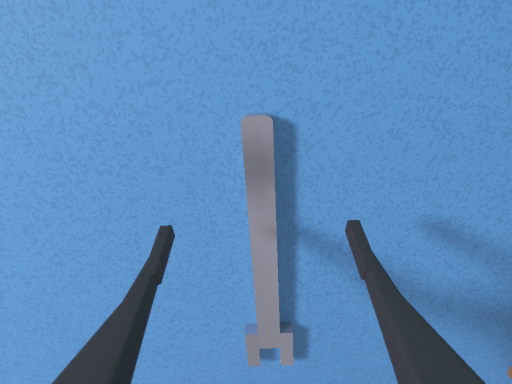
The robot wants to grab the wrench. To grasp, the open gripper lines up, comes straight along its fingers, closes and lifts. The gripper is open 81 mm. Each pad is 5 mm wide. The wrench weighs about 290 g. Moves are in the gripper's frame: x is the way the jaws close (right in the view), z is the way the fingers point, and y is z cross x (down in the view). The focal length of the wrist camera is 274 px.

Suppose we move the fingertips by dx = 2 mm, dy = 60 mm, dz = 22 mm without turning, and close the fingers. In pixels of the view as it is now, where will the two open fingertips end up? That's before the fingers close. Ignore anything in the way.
[204, 266] and [324, 262]

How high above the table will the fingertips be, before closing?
6 mm

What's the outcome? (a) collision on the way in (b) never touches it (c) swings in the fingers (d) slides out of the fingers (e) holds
e

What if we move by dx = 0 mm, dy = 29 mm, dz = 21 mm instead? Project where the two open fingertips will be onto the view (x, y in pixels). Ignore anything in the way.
[192, 237] and [328, 234]

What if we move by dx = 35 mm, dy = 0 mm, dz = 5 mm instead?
[248, 220] and [416, 215]
